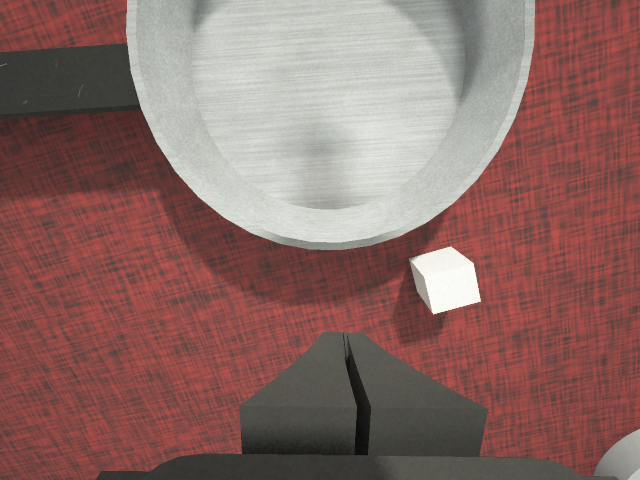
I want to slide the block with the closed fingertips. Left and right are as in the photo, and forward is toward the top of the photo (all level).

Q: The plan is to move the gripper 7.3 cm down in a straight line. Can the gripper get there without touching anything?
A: No
